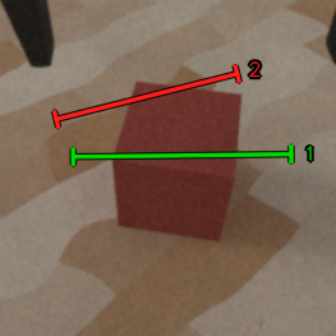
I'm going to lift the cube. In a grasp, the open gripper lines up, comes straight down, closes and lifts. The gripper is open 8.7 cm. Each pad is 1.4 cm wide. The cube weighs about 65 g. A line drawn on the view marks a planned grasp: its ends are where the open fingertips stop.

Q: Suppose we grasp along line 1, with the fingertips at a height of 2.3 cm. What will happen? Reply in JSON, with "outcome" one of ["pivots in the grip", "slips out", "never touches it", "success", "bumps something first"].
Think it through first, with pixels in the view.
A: Open fingertips: [73, 156] and [291, 154]
Way in: clear.
The fingers overlap it by 1.9 cm from their tips.
Width at the pads: 4.4 cm
Once gripped, the pads press on it about 10° from head-on.
Weight: about 65 g
Center of mass: [178, 162], 0.2 cm horizontally from the middle of where it's gripped
The pads can hold that.
Answer: {"outcome": "success"}
